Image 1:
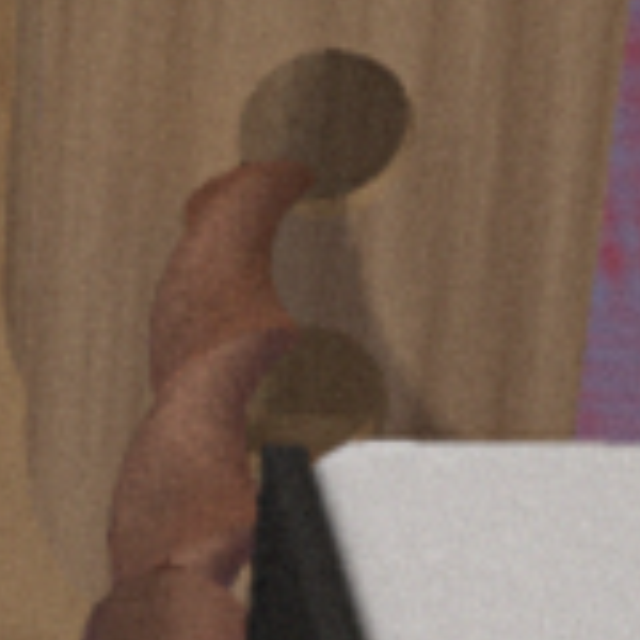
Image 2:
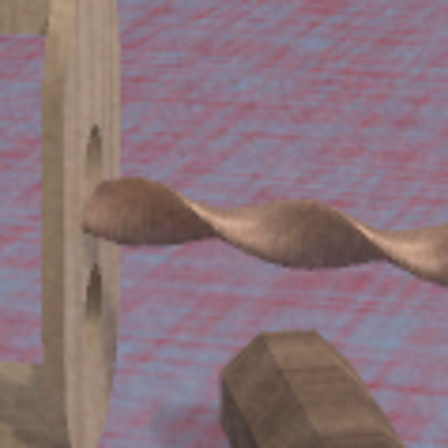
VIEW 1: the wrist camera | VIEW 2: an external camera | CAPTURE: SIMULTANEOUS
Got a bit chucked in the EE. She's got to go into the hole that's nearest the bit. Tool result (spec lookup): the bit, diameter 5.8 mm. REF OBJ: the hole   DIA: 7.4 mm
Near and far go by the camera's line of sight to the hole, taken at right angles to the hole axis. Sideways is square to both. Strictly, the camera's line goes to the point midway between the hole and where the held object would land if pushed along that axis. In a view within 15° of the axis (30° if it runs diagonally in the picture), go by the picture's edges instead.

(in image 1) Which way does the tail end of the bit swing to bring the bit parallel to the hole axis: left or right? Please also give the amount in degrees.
11° right
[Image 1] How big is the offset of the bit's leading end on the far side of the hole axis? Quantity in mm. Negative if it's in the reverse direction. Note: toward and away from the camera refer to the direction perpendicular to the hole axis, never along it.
1
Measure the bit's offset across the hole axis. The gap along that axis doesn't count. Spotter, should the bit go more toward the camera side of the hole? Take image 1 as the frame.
Yes
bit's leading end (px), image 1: x=248, y=194
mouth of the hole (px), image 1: x=326, y=134
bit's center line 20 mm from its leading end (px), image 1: x=210, y=422
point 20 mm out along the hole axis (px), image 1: x=409, y=341
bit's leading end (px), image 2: x=94, y=206
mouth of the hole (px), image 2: x=93, y=168
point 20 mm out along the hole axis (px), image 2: x=327, y=177
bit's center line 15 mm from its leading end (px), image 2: x=263, y=229
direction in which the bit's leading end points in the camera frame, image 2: [-0.97, -0.10, 0.24]
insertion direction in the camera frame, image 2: [-1.00, -0.03, 0.06]
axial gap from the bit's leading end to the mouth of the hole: 1 mm
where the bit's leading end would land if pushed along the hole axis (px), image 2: x=85, y=205
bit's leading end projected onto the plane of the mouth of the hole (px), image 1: x=245, y=188
